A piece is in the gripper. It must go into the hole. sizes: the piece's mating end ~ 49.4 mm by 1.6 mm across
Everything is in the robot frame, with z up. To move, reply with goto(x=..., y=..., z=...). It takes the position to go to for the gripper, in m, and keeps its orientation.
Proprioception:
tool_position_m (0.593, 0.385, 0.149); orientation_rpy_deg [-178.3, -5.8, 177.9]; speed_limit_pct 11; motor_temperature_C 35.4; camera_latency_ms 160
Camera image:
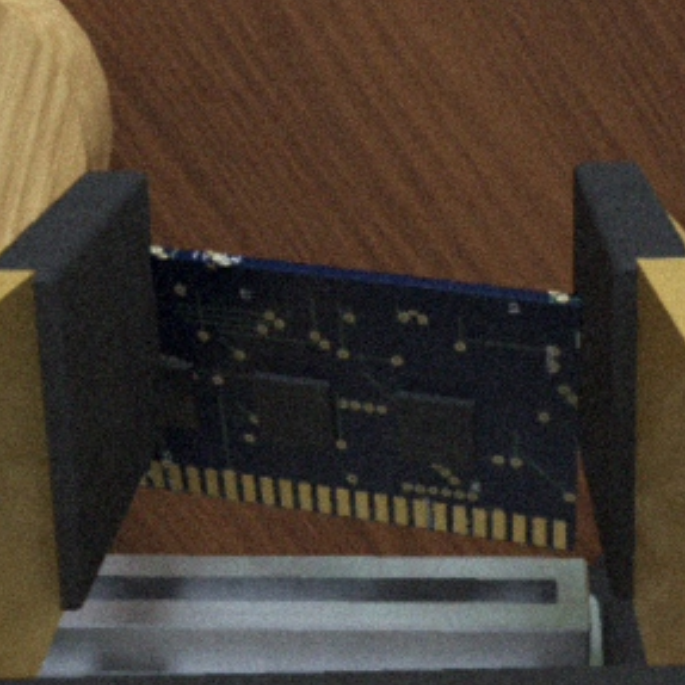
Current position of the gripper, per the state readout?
(0.593, 0.385, 0.149)

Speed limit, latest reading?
11%
